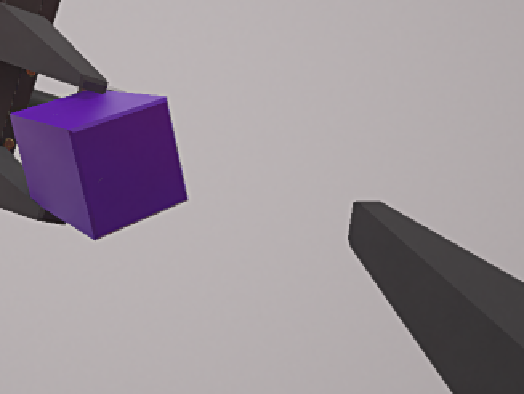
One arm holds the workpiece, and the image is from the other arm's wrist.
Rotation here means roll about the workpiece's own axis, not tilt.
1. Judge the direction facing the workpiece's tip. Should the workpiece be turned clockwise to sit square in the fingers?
yes
